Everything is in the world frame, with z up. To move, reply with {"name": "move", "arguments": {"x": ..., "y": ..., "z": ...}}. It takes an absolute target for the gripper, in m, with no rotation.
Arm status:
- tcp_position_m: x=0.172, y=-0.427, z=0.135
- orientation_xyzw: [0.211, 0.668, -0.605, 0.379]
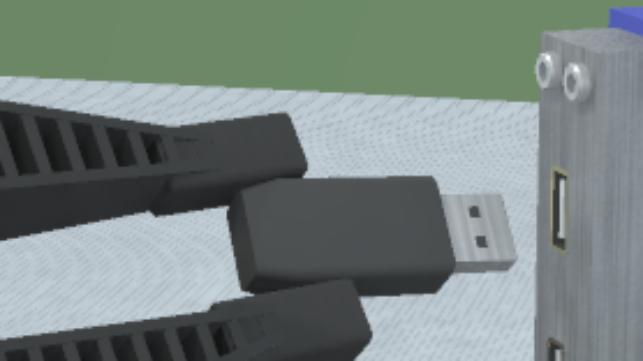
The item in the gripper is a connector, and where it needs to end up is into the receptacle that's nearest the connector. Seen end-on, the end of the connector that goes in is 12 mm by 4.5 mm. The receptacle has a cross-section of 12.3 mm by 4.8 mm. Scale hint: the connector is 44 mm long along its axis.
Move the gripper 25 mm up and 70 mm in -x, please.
{"name": "move", "arguments": {"x": 0.102, "y": -0.427, "z": 0.160}}
